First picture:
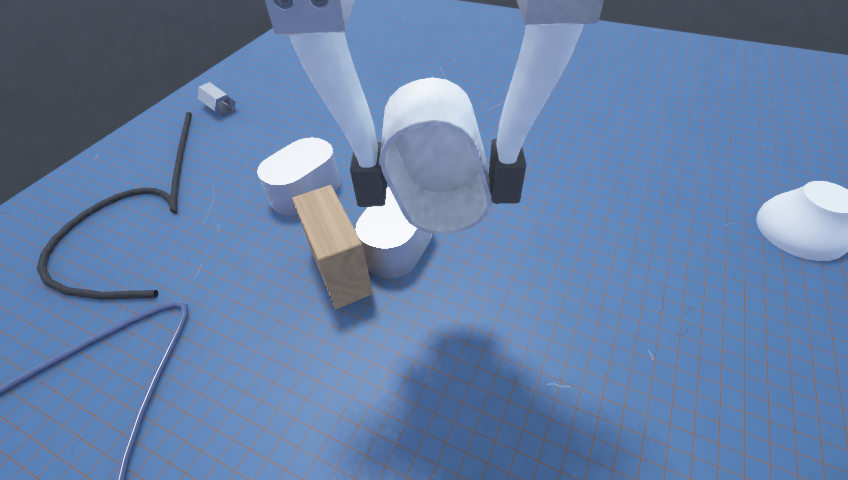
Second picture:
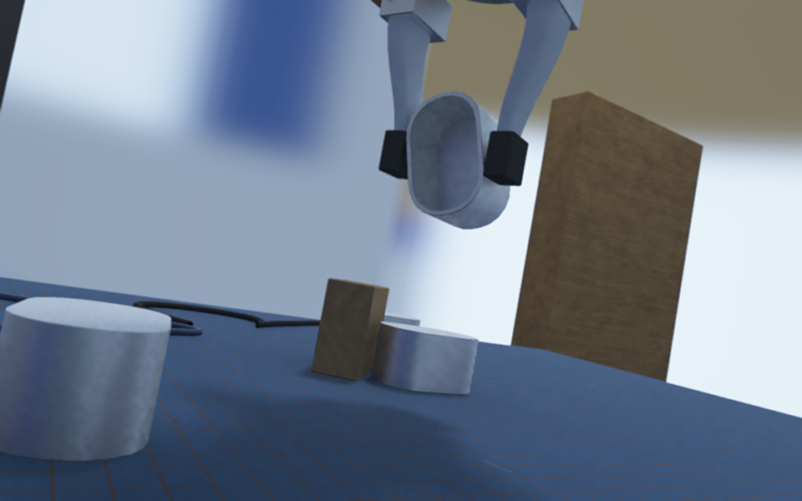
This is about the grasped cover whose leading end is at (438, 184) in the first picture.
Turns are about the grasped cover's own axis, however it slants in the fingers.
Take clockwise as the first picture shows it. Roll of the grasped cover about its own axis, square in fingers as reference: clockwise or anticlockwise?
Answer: anticlockwise
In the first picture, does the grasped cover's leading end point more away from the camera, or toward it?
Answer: toward
